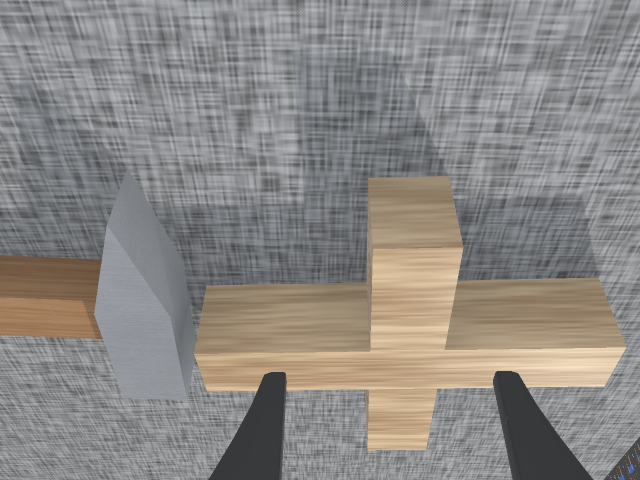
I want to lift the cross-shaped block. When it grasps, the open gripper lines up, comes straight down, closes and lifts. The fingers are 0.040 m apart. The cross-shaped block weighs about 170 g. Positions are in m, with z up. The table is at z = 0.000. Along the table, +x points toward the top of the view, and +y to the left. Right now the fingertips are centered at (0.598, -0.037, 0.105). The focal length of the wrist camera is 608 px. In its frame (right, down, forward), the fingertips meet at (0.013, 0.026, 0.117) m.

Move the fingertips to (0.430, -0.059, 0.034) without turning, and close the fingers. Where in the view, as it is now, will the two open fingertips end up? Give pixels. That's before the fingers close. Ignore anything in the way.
(354, 435) and (439, 435)

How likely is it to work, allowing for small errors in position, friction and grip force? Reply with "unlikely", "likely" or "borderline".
borderline

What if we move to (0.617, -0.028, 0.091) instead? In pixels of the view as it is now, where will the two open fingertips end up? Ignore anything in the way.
(239, 258) and (454, 256)
